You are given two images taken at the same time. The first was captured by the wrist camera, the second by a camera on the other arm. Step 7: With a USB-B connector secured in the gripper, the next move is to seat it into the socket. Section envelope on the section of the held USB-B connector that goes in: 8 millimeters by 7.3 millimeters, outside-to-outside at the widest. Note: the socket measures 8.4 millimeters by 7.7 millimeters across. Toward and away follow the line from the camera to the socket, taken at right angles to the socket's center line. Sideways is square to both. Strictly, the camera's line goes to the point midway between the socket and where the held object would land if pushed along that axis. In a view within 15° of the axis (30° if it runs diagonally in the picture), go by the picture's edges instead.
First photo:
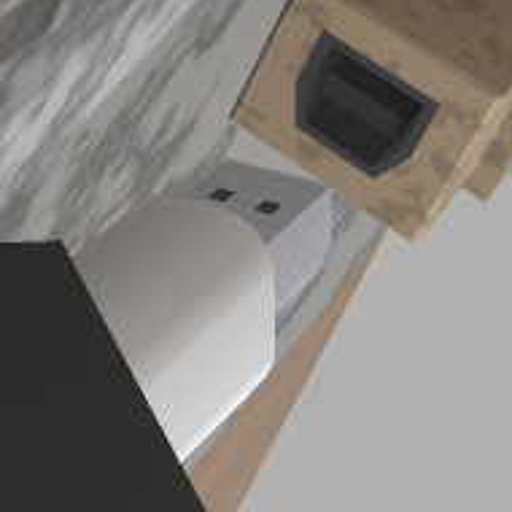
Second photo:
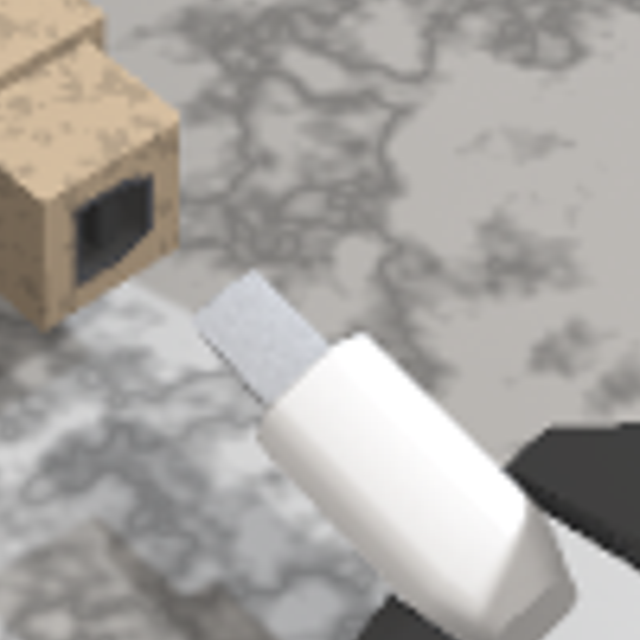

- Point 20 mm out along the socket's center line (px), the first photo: [245, 233]
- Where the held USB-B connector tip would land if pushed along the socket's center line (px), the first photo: [363, 123]
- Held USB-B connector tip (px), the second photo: [233, 309]
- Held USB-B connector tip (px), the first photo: [280, 217]

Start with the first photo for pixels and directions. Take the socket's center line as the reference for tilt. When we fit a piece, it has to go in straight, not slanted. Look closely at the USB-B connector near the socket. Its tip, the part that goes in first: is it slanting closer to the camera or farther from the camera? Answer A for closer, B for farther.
B

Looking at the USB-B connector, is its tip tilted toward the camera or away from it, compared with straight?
away
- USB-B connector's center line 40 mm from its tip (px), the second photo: [528, 614]
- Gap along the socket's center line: 15.3 mm

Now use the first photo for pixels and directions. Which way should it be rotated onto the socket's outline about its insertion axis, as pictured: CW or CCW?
CW

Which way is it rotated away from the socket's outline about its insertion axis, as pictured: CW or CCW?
CCW
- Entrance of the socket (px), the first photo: [357, 109]
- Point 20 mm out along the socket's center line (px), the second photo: [262, 350]
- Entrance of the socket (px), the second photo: [113, 225]
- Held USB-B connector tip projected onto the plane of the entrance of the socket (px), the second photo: [119, 214]

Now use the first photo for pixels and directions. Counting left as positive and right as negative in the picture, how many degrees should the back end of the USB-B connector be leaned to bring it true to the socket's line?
-4°

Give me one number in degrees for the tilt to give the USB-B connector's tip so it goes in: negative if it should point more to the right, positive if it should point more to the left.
+4°

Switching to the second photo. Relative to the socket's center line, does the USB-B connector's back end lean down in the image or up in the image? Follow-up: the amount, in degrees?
Down, 5 deg
